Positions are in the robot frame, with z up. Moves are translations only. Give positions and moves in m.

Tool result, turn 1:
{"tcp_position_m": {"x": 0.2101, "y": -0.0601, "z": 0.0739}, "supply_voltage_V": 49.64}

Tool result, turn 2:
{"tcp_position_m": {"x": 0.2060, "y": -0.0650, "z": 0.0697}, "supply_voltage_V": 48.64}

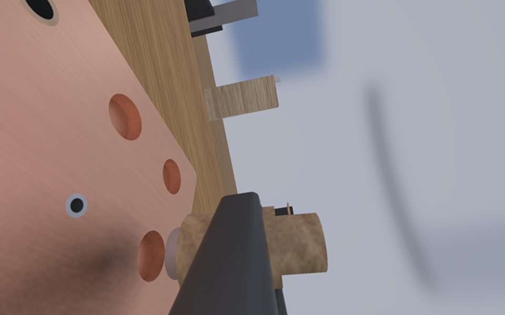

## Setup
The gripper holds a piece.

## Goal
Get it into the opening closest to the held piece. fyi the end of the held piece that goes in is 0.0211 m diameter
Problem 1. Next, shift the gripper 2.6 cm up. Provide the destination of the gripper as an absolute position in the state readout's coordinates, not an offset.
{"x": 0.2060, "y": -0.0650, "z": 0.0957}

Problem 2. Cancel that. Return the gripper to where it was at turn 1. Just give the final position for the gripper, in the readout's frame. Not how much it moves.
{"x": 0.2101, "y": -0.0601, "z": 0.0739}

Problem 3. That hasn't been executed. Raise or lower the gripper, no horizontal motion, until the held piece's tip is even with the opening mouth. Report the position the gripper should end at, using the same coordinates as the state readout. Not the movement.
{"x": 0.2060, "y": -0.0650, "z": 0.0576}
